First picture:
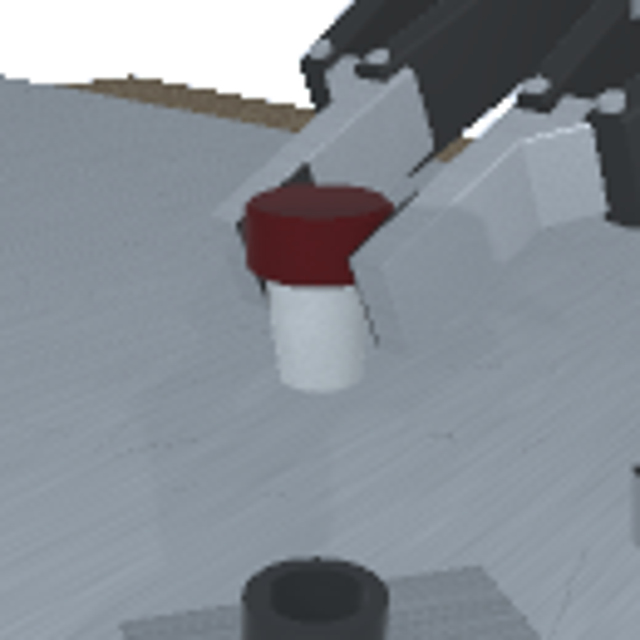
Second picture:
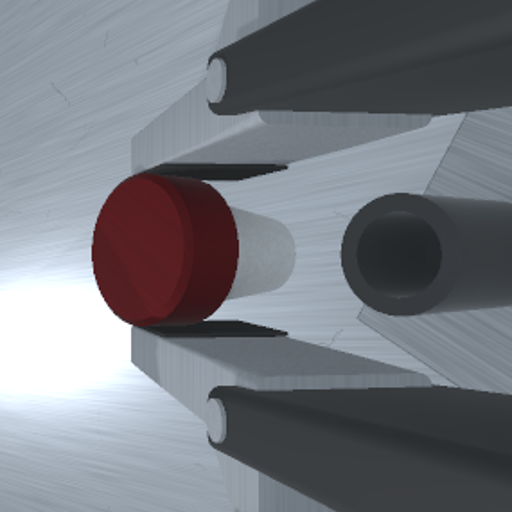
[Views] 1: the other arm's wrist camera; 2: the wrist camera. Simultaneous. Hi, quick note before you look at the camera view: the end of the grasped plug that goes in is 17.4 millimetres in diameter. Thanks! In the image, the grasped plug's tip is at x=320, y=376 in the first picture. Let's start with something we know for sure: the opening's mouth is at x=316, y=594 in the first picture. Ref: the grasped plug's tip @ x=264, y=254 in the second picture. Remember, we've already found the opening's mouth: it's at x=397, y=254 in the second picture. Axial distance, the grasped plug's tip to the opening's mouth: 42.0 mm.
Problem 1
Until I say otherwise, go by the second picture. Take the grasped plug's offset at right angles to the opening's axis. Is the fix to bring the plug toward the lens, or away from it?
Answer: Toward the lens, 1.1 mm.
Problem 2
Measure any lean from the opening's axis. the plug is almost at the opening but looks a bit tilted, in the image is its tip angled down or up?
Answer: its tip is angled down.
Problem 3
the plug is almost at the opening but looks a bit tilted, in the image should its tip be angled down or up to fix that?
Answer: its tip should be angled up.
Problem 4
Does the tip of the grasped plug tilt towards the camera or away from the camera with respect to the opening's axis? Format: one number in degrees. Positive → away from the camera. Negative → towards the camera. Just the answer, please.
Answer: -2
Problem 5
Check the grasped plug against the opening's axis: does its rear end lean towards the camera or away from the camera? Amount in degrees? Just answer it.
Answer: 2 degrees away
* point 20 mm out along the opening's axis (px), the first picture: x=320, y=492
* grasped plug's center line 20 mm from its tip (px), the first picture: x=319, y=263
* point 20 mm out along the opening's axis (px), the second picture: x=341, y=255
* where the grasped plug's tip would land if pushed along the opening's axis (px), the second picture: x=391, y=254
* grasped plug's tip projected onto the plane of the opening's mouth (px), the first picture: x=311, y=596
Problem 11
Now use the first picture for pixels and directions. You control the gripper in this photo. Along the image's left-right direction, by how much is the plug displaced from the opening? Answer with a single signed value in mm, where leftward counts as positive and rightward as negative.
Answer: +0.9 mm
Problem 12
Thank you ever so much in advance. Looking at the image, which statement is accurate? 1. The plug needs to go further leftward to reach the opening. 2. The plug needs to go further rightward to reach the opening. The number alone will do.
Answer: 2
